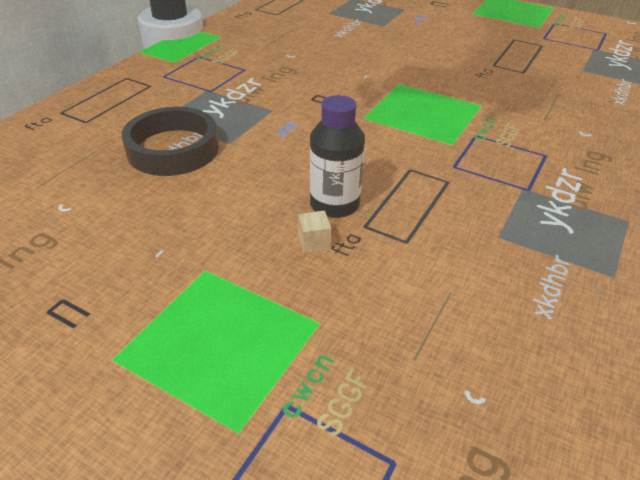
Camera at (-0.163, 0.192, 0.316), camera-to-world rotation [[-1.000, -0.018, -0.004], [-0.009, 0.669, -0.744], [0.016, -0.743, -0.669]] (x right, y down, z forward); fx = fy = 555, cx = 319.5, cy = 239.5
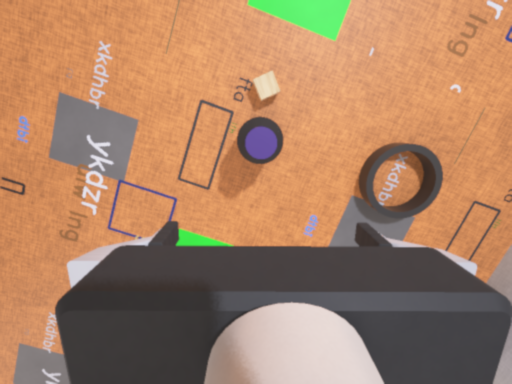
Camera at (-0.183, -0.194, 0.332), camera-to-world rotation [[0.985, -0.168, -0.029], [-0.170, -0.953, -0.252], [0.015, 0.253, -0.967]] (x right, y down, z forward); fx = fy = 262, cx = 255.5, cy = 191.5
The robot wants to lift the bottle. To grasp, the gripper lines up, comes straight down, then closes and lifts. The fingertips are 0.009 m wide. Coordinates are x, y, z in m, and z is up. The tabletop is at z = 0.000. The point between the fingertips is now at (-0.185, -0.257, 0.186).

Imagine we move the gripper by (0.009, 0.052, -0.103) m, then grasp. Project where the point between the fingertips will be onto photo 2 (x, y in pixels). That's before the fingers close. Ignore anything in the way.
(261, 134)

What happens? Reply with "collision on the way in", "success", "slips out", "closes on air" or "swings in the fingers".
success

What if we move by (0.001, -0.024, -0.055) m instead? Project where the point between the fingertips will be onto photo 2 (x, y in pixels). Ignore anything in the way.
(269, 231)

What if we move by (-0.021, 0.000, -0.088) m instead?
(239, 197)

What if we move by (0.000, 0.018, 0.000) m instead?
(262, 203)

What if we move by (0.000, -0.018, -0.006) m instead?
(271, 253)
